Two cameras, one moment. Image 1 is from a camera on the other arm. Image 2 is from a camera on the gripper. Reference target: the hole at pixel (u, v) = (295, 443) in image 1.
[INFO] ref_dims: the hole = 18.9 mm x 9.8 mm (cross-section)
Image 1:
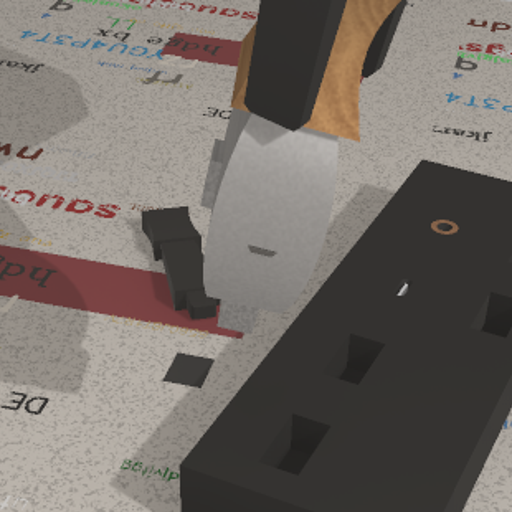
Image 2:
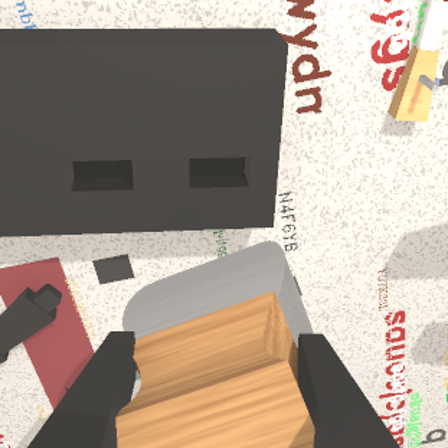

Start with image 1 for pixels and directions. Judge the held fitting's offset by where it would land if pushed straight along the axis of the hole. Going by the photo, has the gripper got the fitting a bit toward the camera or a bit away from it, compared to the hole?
A bit away from the camera, 9.6 mm.
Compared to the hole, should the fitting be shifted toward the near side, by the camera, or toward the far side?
Toward the near side, 9.6 mm.
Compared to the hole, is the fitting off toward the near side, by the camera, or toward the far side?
Toward the far side, 9.6 mm.
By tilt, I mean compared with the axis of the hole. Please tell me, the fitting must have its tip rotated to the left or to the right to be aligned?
To the right.
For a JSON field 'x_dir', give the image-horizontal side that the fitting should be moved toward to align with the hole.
right
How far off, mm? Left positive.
14.1 mm
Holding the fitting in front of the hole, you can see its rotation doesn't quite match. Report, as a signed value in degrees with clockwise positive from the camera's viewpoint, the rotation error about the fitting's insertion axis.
-22 degrees
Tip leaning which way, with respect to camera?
Toward the camera.
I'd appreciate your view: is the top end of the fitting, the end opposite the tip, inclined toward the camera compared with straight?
No
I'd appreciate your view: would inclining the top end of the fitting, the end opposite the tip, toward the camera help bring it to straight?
Yes
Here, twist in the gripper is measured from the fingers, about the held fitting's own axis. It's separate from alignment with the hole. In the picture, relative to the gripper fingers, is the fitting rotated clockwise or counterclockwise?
It's rotated counterclockwise.
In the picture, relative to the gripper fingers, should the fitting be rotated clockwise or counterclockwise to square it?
It should be rotated clockwise.
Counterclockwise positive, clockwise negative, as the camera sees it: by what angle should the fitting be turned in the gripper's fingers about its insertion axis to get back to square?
-22°
